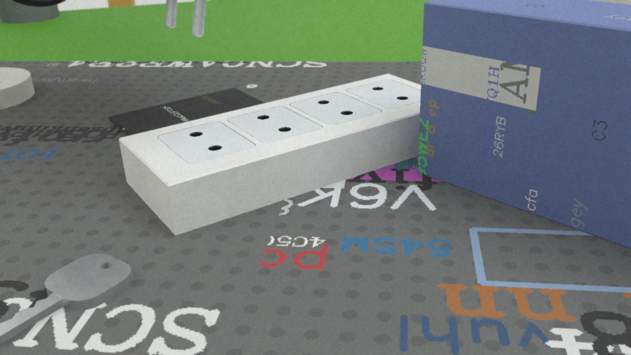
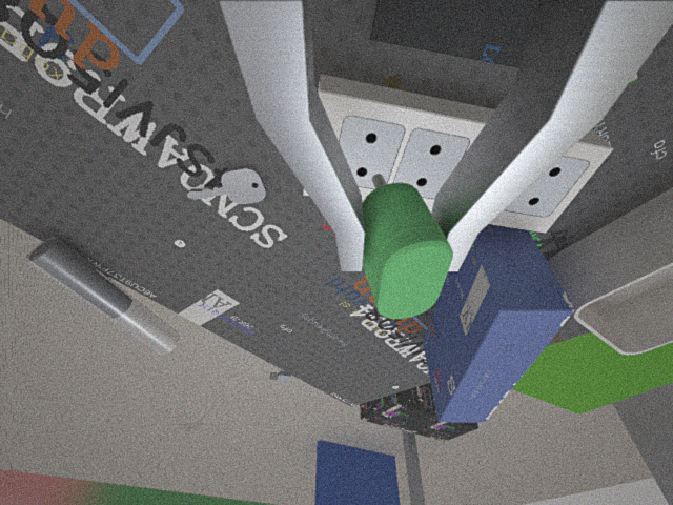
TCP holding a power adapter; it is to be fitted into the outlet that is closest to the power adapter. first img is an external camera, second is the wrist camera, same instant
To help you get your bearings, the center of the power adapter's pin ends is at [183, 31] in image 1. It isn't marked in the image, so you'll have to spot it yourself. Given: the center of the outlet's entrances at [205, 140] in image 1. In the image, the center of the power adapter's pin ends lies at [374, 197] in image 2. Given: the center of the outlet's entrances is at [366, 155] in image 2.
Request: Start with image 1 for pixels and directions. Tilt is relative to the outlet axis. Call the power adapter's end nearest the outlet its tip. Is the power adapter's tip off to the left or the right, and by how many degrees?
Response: The left, 11°

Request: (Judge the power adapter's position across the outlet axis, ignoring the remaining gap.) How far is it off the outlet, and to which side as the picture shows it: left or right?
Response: 3.2 mm to the left

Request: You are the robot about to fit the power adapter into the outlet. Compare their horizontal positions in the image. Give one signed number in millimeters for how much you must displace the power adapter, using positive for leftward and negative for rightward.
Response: -3.2 mm

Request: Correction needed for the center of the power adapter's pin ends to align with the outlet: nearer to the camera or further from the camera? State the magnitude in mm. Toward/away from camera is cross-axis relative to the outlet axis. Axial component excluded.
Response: nearer, 5.7 mm

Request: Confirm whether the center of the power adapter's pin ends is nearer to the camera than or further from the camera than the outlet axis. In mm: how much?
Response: further, 5.7 mm
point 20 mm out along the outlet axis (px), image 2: [369, 177]
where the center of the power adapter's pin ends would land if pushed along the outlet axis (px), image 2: [367, 143]
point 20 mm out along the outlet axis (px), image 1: [199, 94]
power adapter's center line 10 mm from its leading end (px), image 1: [185, 5]

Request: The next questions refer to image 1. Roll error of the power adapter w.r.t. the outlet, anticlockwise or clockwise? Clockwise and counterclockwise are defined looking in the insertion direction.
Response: anticlockwise

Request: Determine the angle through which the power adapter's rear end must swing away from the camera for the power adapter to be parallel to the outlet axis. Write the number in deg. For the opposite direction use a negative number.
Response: -4

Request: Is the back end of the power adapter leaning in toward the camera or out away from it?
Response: away
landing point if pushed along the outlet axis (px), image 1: [196, 136]
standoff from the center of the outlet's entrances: 44.6 mm

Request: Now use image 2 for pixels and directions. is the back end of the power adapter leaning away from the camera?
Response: yes
